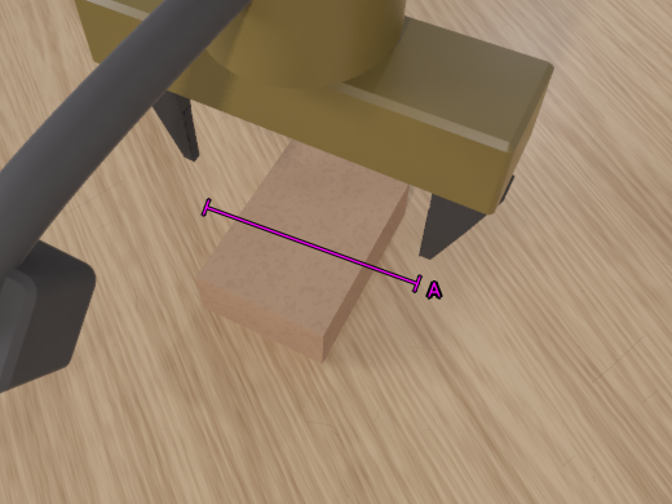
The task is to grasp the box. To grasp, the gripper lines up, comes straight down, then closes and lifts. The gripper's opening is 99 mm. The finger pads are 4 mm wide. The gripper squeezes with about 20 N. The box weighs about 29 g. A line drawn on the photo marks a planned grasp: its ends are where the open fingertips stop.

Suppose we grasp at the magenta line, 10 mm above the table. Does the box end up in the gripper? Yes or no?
Yes
